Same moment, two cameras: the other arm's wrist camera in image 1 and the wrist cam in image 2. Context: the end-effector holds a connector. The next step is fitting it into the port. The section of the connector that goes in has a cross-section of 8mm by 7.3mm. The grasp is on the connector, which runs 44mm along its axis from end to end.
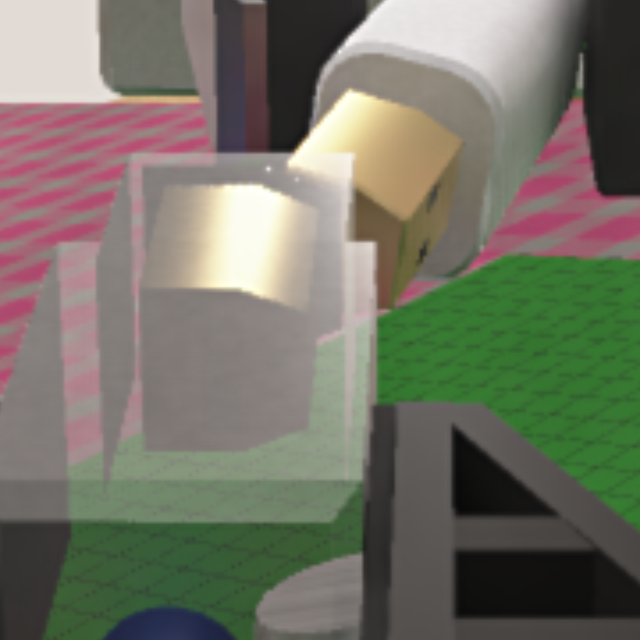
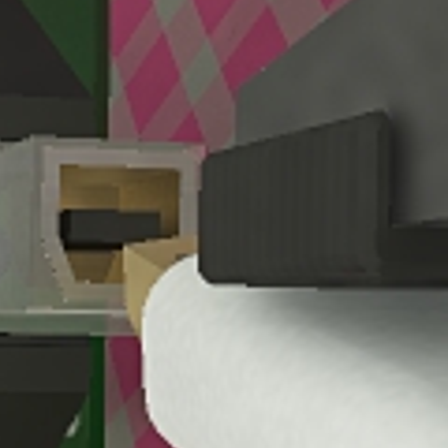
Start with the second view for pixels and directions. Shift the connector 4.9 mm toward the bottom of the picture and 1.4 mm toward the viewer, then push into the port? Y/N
No. That move goes the wrong way. Tilt the connector's rear end 15.2 degrees toward the top of the picture and 2.4 degrees away from the viewer, pivoting on its tip. Roll it 9.6 degrees clockwise, as seen from its rear end. Shift the connector 4.9 mm toward the top of the picture and 1.4 mm toward the viewer. Then guide it straight in.
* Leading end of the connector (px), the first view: (337, 247)
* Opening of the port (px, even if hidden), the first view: (243, 262)
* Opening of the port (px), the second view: (119, 225)
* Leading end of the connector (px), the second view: (184, 291)
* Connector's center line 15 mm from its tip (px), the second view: (285, 356)
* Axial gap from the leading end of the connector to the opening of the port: 6.4 mm
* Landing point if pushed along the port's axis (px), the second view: (147, 294)
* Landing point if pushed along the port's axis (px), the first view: (332, 299)
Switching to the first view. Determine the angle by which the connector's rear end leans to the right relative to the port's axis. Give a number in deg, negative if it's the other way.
15.2
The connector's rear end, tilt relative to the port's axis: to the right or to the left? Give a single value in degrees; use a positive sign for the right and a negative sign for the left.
15.2
